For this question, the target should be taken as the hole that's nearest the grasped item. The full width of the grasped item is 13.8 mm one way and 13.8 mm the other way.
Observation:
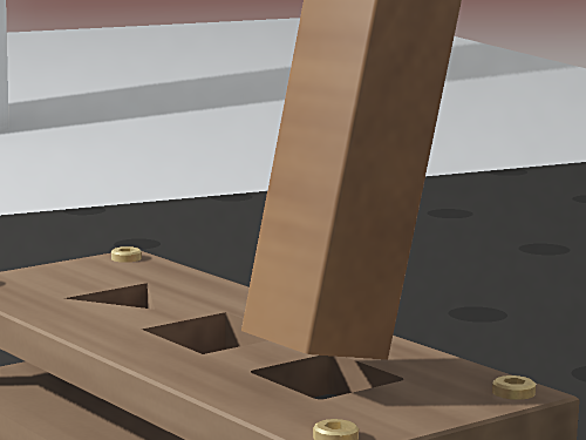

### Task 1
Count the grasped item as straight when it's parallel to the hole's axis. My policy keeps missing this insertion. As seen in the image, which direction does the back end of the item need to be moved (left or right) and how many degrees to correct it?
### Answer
Left, 10 degrees

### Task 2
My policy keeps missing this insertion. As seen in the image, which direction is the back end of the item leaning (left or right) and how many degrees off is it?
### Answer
Right, 10 degrees

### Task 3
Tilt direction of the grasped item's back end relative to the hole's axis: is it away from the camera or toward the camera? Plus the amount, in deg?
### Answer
9 deg away

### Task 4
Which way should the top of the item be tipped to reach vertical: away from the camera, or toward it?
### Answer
toward

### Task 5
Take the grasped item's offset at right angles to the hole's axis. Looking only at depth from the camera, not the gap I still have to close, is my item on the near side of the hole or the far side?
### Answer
It's on the near side.
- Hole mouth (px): (326, 375)
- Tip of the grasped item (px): (313, 344)
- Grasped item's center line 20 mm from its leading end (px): (344, 190)
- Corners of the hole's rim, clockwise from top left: (247, 371), (332, 352), (407, 379), (318, 400)
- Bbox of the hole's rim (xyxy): [247, 352, 407, 400]
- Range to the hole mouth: 21.3 cm
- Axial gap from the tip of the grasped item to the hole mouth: 4.9 mm
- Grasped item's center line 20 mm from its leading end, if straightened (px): (317, 190)
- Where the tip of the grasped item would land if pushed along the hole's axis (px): (313, 381)
